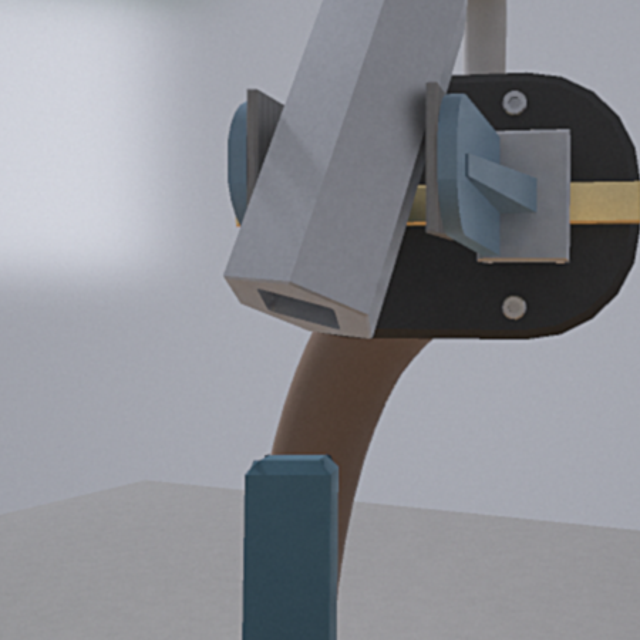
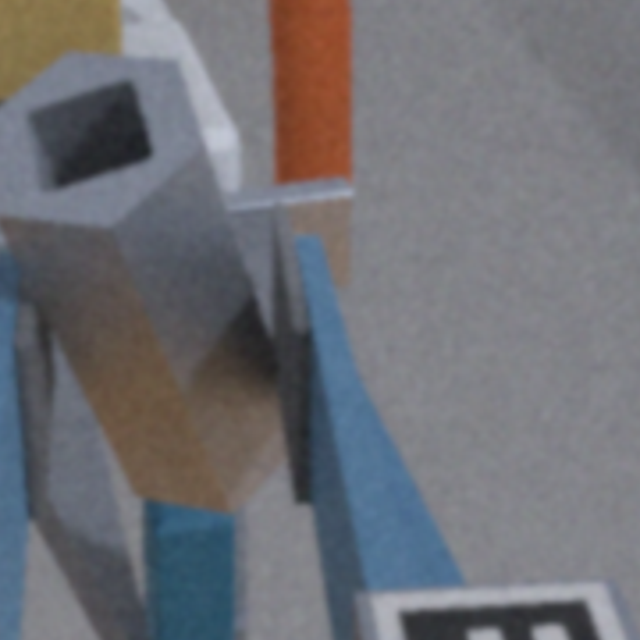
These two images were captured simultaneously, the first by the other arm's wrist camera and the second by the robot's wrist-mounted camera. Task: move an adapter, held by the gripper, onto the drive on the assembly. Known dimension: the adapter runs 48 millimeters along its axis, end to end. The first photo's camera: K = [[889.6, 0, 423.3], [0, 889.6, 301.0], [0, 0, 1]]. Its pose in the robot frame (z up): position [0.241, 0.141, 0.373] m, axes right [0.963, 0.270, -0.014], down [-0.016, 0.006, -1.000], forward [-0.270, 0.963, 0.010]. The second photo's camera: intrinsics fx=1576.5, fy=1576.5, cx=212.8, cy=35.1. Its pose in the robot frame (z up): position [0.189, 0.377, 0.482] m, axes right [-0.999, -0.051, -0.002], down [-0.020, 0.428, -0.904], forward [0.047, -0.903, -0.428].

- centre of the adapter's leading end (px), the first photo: (299, 309)
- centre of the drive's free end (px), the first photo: (293, 457)
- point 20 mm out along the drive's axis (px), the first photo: (295, 283)
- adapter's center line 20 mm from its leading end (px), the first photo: (346, 170)
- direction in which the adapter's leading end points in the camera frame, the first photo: [-0.27, 0.92, -0.29]
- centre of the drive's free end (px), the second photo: (187, 490)
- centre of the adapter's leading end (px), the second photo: (209, 428)
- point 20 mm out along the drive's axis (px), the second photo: (185, 357)
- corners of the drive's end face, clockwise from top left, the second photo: (147, 471), (212, 460), (227, 509), (160, 521)
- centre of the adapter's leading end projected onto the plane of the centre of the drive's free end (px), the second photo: (209, 546)
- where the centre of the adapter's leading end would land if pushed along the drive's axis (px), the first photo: (298, 451)
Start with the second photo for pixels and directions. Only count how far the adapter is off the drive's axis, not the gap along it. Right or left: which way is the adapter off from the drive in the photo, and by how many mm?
Right, 2 mm
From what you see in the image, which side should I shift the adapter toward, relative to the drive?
The left
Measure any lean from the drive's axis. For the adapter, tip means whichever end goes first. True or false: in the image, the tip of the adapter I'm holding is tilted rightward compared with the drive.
True
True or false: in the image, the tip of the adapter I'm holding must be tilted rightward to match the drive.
False
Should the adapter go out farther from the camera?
Yes
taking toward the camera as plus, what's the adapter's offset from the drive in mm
+8 mm
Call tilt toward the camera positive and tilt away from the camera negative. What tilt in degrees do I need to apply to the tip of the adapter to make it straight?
+15°
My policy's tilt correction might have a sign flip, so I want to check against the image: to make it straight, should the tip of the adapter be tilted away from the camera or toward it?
The tip should be tilted toward the camera.
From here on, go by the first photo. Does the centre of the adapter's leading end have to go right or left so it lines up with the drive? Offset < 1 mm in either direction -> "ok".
ok
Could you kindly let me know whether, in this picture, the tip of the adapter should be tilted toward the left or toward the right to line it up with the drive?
The tip should be tilted toward the right.
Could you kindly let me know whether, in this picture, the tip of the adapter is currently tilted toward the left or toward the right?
The tip is tilted toward the left.
